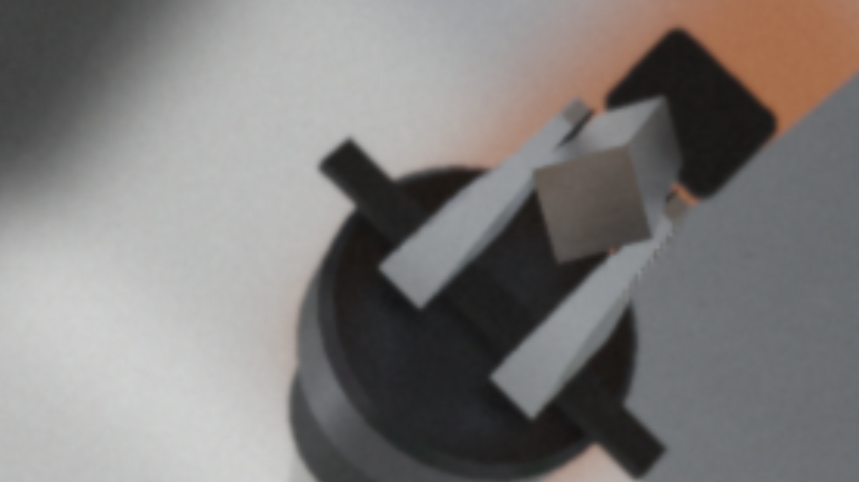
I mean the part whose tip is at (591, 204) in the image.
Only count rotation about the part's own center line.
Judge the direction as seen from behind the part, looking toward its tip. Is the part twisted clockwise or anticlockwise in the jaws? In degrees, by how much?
31° anticlockwise
